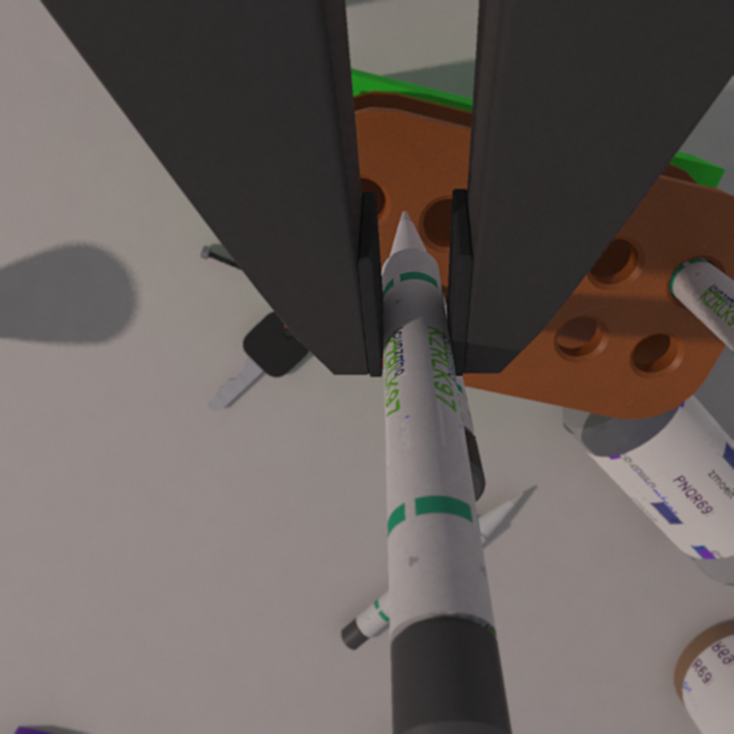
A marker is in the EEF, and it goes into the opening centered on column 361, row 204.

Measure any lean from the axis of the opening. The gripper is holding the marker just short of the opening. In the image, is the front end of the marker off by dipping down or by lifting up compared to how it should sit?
up
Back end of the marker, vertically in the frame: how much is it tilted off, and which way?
11°, down
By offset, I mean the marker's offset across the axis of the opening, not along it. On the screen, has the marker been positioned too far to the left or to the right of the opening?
It has been positioned too far to the right.
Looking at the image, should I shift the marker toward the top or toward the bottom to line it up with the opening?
Shift it toward the bottom of the image.
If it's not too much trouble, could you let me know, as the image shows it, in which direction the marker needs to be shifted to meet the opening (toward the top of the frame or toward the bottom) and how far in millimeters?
Toward the bottom of the frame, 1 mm
